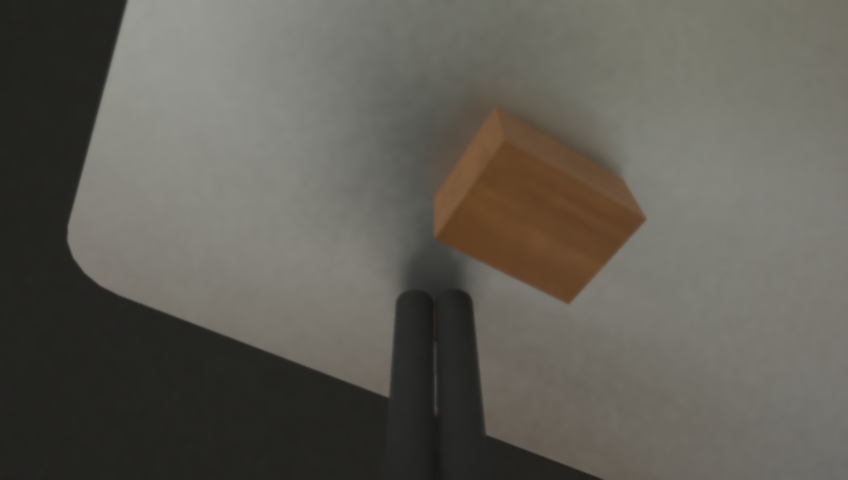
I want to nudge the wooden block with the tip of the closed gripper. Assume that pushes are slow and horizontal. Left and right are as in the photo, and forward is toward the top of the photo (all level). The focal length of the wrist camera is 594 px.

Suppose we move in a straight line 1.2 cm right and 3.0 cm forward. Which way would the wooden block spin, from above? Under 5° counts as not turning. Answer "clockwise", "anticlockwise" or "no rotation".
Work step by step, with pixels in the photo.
The push goes from (434, 319) to (502, 196).
In the photo, it goes mostly up.
The center of mass is at (533, 208). Projected to the push's height, it's at (531, 203).
The push's line passes left of the center of mass.
Pushing up, left of the center of mass, turns it clockwise.
Answer: clockwise
